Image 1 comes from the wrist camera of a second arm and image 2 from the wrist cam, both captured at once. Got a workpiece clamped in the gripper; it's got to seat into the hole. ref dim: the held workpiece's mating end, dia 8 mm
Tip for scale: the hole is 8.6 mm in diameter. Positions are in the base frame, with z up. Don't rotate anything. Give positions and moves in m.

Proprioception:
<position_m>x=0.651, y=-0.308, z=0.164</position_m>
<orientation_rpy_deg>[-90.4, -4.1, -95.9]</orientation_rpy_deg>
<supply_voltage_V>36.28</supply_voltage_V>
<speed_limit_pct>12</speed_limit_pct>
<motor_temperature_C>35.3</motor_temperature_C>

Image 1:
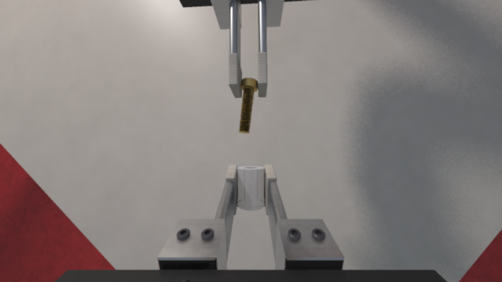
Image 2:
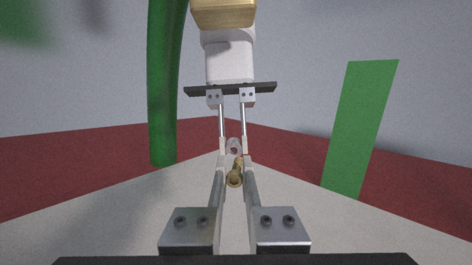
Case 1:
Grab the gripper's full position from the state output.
x=0.651, y=-0.308, z=0.164
